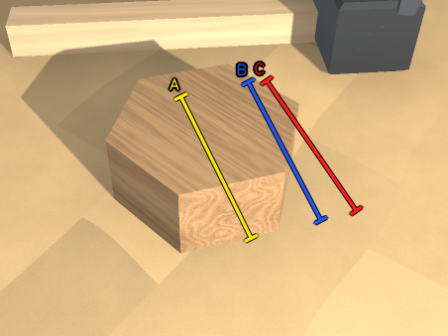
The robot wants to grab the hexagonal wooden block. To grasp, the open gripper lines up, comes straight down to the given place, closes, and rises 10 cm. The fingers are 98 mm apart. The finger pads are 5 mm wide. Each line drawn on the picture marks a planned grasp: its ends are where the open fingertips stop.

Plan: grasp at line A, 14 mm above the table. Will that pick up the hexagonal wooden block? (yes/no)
yes
